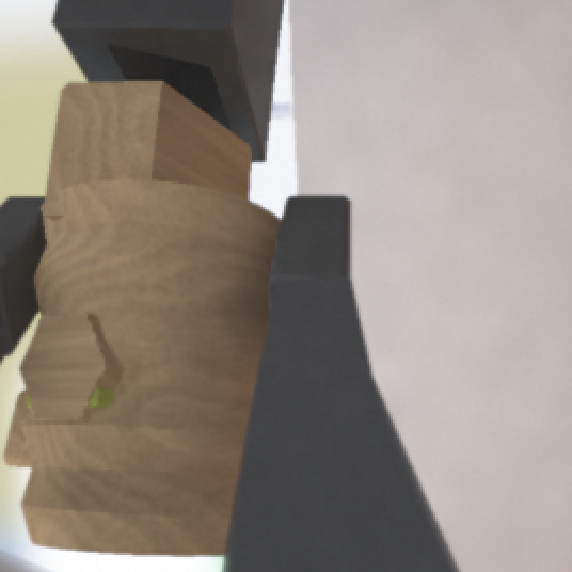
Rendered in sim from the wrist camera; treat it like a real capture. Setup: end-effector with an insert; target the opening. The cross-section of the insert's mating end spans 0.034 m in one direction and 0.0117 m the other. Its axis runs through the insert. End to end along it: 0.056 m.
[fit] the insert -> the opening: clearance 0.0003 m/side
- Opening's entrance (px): (180, 105)
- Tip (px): (175, 122)
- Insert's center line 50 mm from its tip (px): (153, 501)
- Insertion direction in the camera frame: [0.03, -0.97, 0.25]
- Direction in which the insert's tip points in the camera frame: [-0.02, -0.97, 0.26]
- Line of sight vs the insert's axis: 66 deg
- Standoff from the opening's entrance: 3.0 mm
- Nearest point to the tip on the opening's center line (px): (177, 125)
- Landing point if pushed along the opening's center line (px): (178, 102)
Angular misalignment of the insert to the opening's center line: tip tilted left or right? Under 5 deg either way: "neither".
neither
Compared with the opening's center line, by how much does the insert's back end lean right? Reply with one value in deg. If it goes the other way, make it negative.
2
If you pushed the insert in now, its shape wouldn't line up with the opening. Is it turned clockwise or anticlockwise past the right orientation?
It's turned anticlockwise past it.
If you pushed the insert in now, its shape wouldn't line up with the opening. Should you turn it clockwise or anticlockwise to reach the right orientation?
Turn it clockwise.
